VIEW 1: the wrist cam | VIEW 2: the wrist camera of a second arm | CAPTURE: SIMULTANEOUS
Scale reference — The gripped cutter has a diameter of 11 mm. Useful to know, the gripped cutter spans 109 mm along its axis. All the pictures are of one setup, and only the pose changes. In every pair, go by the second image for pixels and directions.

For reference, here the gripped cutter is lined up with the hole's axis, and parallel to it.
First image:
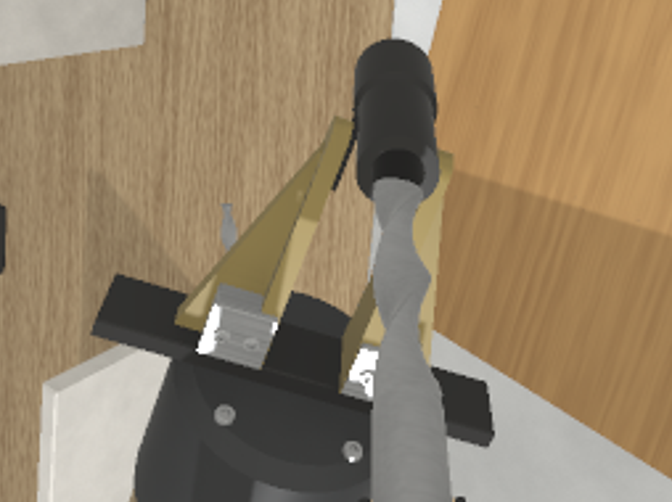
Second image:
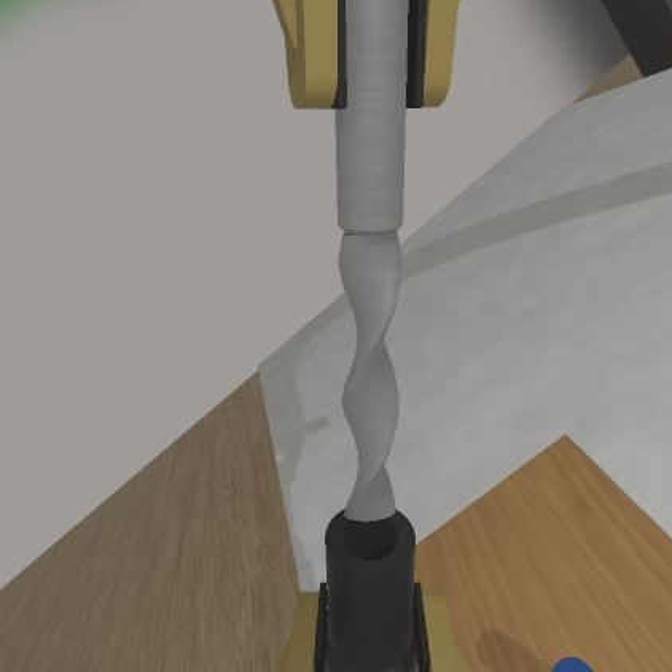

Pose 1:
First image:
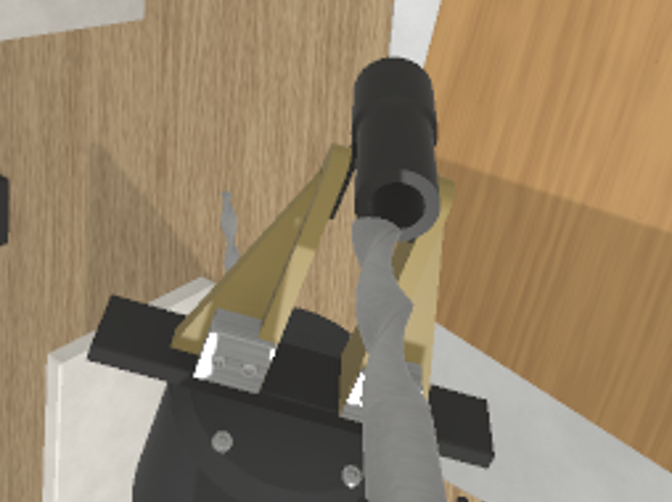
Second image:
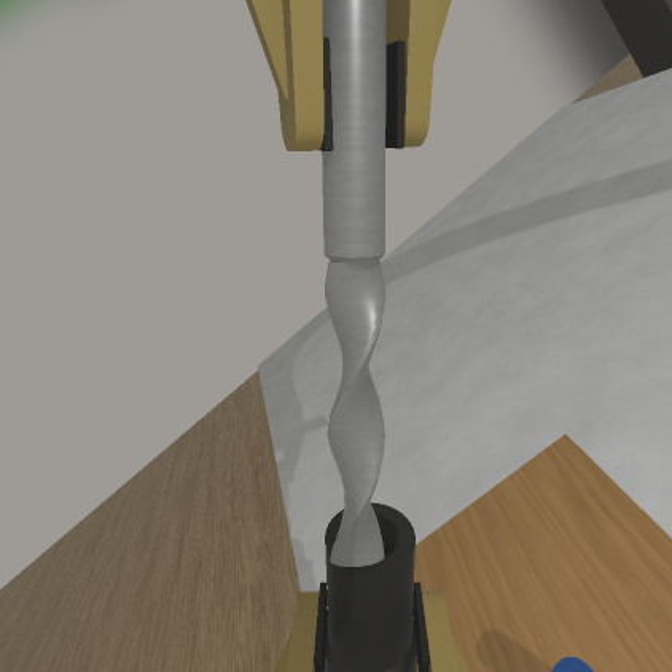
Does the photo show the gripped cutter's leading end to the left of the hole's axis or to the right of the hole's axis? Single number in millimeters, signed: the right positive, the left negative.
-3
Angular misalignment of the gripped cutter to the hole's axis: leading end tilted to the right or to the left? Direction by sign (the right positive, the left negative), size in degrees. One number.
0.1
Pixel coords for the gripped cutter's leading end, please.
(357, 558)
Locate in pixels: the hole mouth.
(370, 535)

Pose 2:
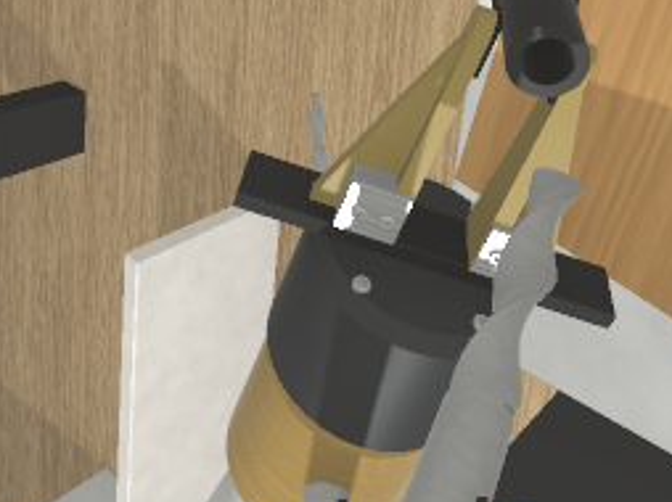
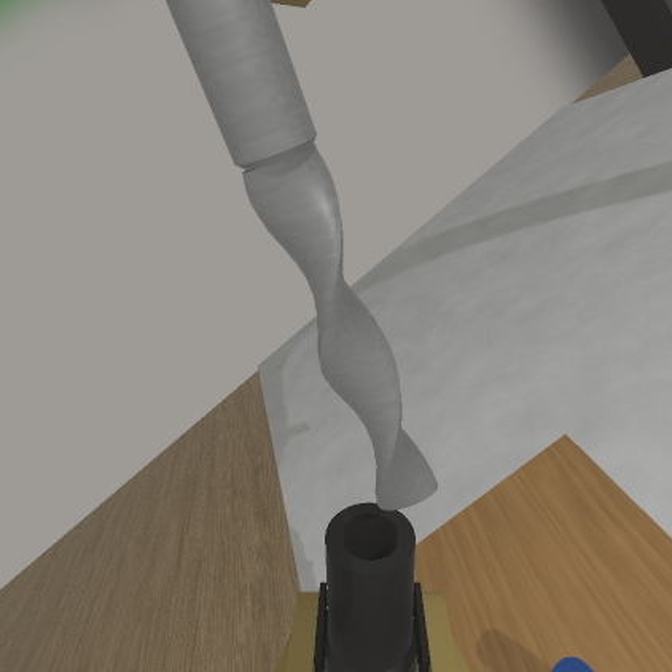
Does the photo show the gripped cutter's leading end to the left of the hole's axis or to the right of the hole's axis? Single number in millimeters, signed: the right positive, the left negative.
7
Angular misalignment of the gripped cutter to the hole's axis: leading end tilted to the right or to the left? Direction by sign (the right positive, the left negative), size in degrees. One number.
17.3
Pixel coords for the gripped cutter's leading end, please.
(408, 495)
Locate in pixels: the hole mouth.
(370, 535)

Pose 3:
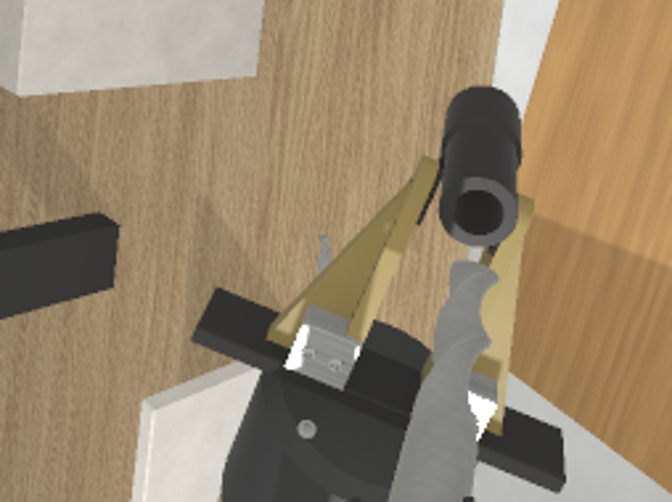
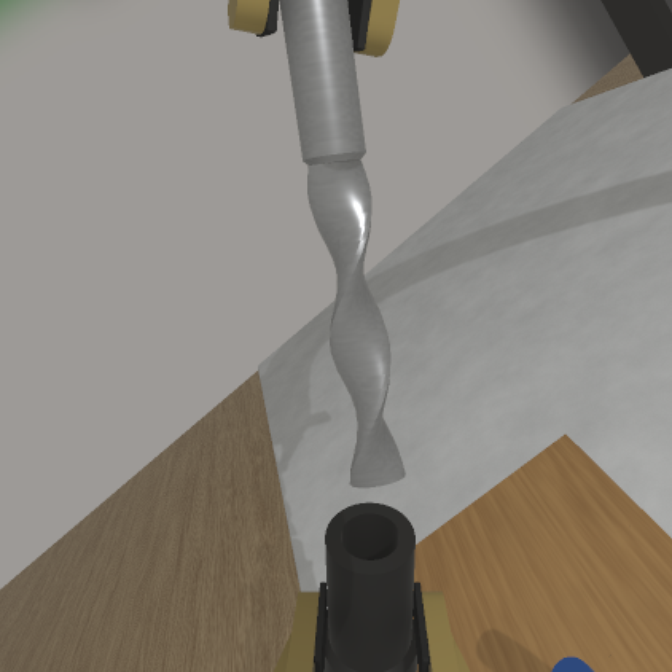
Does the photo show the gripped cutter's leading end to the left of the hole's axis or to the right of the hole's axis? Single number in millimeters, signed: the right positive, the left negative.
2
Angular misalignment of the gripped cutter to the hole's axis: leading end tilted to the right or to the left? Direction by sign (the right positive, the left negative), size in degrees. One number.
7.3
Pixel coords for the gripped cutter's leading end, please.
(377, 479)
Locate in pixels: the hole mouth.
(370, 535)
